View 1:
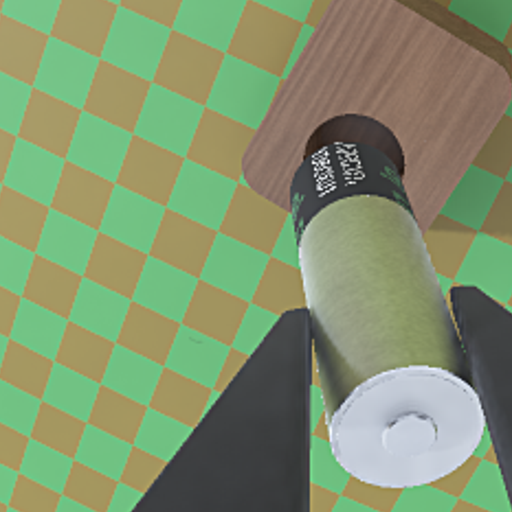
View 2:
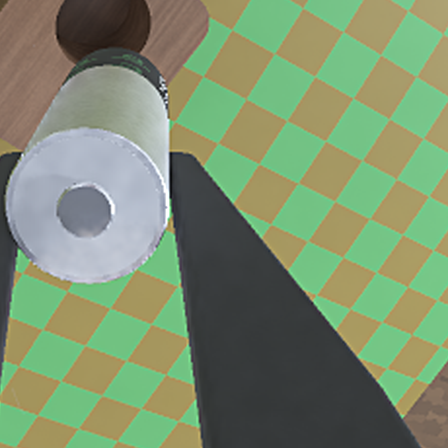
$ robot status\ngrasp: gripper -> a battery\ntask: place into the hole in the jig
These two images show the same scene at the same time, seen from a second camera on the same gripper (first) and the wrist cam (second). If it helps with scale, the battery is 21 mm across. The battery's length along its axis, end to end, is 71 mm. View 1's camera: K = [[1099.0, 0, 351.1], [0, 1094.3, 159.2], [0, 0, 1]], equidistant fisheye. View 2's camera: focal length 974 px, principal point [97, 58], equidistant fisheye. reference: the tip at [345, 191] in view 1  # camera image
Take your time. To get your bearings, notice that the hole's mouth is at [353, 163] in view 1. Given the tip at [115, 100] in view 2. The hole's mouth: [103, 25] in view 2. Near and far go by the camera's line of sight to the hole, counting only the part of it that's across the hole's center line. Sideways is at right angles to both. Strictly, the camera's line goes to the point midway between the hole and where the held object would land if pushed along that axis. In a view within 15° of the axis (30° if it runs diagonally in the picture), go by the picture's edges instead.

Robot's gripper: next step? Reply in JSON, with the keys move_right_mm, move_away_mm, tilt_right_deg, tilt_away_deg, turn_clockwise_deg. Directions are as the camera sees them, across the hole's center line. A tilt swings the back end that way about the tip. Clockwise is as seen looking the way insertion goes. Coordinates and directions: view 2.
{"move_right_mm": 6.1, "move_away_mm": -1.8, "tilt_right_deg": 8, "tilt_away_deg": 16, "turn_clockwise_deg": 0}
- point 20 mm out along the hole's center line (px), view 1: [338, 193]
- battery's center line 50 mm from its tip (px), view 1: [386, 345]
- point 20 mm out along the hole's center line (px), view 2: [122, 53]
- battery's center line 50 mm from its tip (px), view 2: [97, 167]
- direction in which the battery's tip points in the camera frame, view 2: [0.07, -0.16, 0.99]
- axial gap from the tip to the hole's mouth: 34.0 mm
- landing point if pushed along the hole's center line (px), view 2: [84, 46]
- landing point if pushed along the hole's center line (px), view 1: [371, 141]
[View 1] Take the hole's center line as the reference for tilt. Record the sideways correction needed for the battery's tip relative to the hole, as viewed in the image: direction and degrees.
Right, 18.0°
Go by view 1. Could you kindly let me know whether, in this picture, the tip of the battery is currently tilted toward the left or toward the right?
The tip is tilted toward the left.
